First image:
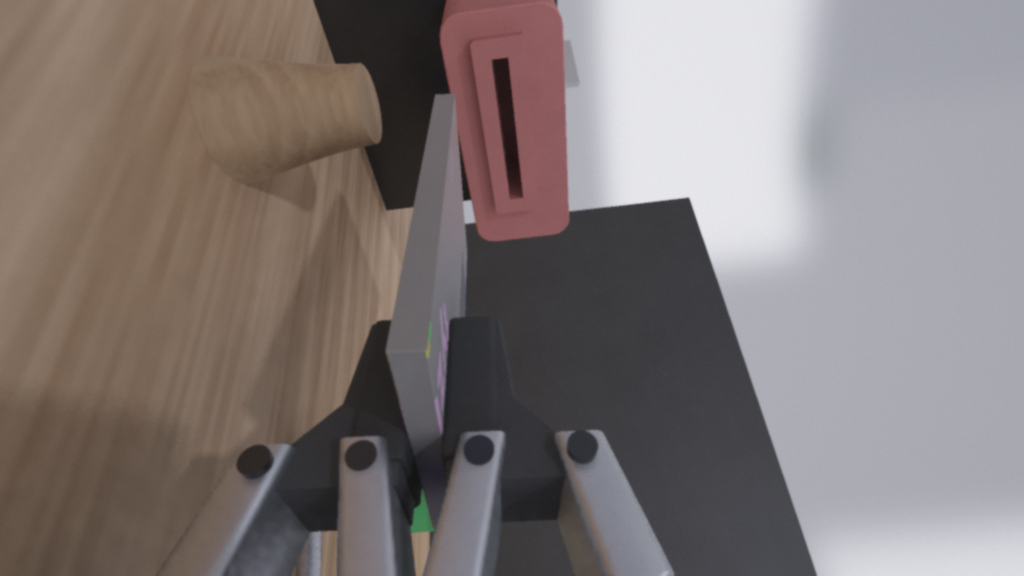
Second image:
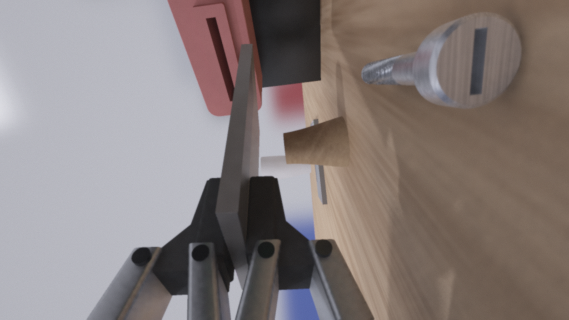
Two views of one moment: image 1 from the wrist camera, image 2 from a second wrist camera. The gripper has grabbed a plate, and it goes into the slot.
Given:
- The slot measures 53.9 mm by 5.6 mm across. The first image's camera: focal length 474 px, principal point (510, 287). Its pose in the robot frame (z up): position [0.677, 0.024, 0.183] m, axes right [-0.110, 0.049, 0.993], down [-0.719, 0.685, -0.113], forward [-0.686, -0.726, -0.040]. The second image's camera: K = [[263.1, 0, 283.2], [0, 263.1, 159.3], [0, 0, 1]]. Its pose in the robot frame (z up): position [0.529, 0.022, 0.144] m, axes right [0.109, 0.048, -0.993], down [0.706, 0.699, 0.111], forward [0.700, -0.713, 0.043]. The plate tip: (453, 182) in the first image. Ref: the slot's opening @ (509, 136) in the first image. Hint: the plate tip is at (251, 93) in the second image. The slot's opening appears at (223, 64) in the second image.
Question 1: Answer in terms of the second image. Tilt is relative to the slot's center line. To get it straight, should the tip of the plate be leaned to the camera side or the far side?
Lean it 2° to the far side.
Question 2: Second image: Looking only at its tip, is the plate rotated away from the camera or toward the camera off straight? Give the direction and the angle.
Toward the camera, 2°
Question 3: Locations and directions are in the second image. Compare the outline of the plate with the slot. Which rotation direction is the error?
Clockwise
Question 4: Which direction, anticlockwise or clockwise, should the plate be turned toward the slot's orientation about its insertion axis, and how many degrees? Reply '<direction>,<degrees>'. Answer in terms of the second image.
anticlockwise,6
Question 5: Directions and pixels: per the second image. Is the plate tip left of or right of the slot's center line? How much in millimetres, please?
Right, 18.6 mm
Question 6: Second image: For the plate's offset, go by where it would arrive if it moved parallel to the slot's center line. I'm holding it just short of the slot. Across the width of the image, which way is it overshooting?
To the right.
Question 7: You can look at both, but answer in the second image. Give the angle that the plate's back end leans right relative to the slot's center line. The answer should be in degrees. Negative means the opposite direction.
0
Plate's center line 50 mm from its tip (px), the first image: (444, 289)
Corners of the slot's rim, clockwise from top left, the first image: (491, 59), (508, 57), (523, 197), (509, 199)
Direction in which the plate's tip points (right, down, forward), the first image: [-0.05, -0.66, 0.75]
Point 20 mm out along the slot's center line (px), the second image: (219, 79)
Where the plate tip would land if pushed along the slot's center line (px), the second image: (253, 65)
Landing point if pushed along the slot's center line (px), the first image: (456, 133)
